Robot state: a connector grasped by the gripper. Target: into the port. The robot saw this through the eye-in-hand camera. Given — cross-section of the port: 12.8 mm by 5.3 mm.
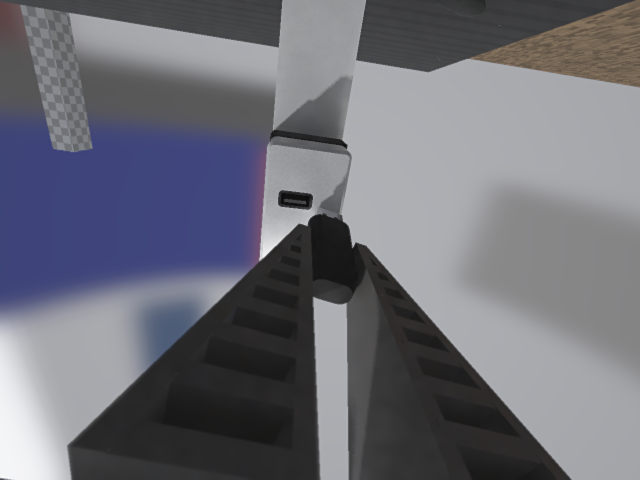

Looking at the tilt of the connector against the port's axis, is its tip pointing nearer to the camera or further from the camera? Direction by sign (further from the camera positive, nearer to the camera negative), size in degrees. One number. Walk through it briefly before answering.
If it were straight, the connector would be seen about 21° from end-on
It's seen about 25° from end-on
Its rear end leans 25 - 21 = 4° further from the camera, so its tip points nearer to the camera
=> -4
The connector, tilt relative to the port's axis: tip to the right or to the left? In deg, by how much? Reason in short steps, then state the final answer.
Tip at (328, 215)
50 mm back along its center line: (330, 287)
If it were straight, that would be at (344, 275)
The difference has a component of 14.5 px to the left
At about 3.38 px/mm, that's 14.5 / 3.38 = 4.3 mm
Its rear end leans asin(4.3 / 50) = 5° that way, so its tip points to the right
=> 5° right
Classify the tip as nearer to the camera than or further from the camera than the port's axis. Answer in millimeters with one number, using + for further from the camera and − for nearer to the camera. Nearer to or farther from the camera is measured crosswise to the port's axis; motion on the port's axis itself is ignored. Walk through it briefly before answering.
Tip at (328, 215), port at (295, 200)
Gap along the axis ≈ 2.2 mm
Pushed straight in, it lands at (327, 213)
Its miss has a component of 17.2 px further from the camera
Scale that way ≈ 2.13 px/mm
Offset = 17.2 / 2.13 = 8.1 mm
=> +8.1
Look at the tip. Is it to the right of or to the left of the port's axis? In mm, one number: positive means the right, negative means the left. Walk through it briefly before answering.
Tip at (328, 215), port at (295, 200)
Gap along the axis ≈ 2.2 mm
Pushed straight in, it lands at (327, 213)
Its miss has a component of 30.5 px to the right
Scale that way ≈ 2.24 px/mm
Offset = 30.5 / 2.24 = 13.6 mm
=> +13.6
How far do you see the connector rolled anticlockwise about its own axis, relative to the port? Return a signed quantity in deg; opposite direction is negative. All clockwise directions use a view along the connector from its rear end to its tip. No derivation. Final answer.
-12
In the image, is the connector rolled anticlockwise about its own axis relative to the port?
no
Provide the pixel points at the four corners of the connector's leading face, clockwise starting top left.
(317, 206), (342, 215), (338, 223), (313, 215)
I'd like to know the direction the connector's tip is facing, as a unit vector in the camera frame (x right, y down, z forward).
[0.01, -0.50, 0.86]
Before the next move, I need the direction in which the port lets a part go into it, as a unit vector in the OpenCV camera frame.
[-0.07, -0.43, 0.90]
